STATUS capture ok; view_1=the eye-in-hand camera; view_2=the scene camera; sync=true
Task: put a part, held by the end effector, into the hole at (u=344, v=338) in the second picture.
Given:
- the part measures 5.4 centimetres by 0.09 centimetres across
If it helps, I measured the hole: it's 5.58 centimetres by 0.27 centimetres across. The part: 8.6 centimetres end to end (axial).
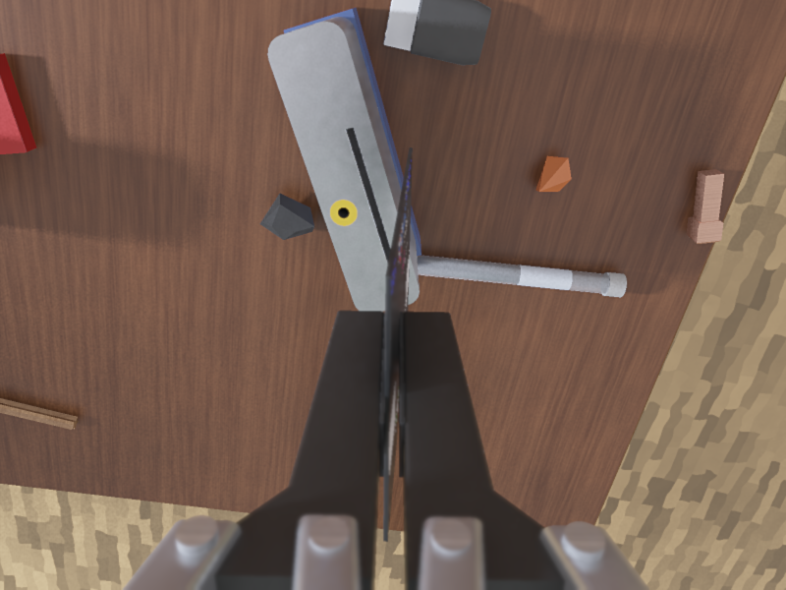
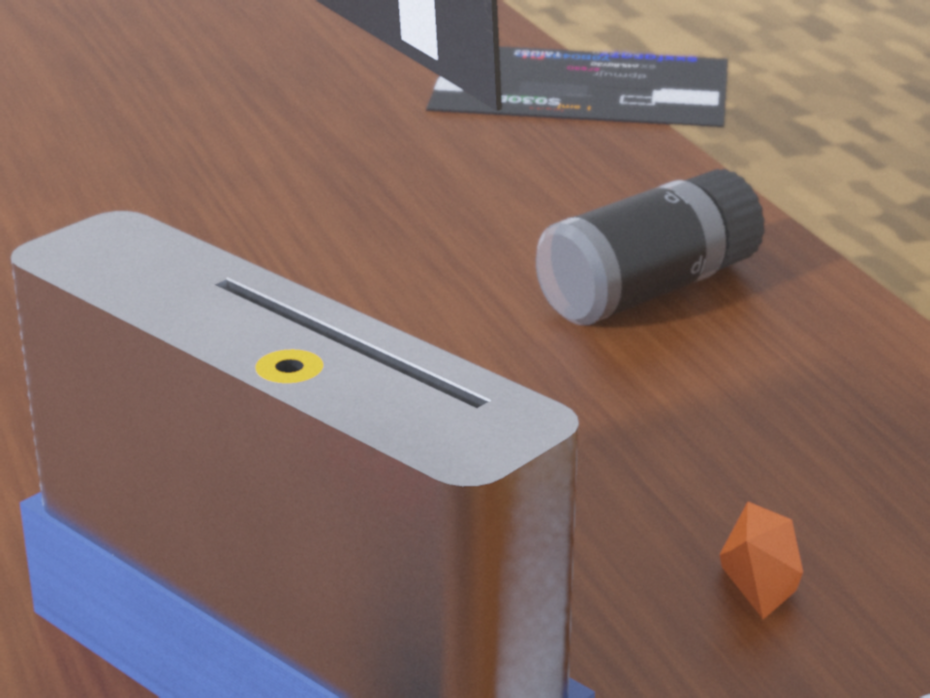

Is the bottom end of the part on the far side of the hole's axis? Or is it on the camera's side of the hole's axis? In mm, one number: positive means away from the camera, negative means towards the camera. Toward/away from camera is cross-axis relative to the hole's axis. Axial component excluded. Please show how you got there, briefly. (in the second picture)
The second picture: tip at [399, 50], hole at [344, 338]
The first picture: tip at [408, 240], hole at [373, 204]
Let g be the gap along the axis, d the offset away from the second picture's camera, and s the offset to the right in the second picture
s ≈ 9.0 mm
In the second picture it looks 40.8 mm out along the axis: 0.88 g + 0.48 d - 0.01 s = 40.8
In the first picture it looks 8.9 mm out along the axis: 0.31 g - 0.88 d + 0.35 s = 8.9
Solving: g = 42.0 mm, d = 8.2 mm
Answer: 8.2

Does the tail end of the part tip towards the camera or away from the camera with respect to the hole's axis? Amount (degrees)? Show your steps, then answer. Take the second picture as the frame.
If it were straight, the part would be seen about 70° from end-on
It's seen about 68° from end-on
Its tail end leans 70 - 68 = 2° towards the camera, so its tip points away from the camera
Answer: towards, 2 deg

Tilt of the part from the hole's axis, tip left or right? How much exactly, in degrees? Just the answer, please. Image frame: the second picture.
right, 3 deg

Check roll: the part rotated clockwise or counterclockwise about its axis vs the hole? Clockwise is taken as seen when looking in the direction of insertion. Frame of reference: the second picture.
clockwise

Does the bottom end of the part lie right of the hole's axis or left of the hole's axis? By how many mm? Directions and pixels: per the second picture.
right, 9.0 mm

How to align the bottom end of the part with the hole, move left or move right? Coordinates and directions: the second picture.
left
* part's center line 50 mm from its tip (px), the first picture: [398, 321]
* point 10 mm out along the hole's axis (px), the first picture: [372, 214]
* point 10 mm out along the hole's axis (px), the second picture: [342, 279]
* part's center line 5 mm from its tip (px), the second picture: [396, 17]
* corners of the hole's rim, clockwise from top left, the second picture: [213, 283], [226, 278], [489, 400], [476, 407]
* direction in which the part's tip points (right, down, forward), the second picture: [0.05, 0.86, 0.51]
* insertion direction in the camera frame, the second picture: [0.00, 0.87, 0.49]
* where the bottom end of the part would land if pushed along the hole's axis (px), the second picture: [403, 311]
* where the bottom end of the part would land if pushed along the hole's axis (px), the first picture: [406, 196]

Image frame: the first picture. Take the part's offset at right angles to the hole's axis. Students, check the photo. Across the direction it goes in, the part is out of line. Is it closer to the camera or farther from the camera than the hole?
Closer

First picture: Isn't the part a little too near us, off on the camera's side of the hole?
Yes

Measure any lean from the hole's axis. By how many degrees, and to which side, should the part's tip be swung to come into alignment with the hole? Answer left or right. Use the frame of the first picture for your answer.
3 degrees, left
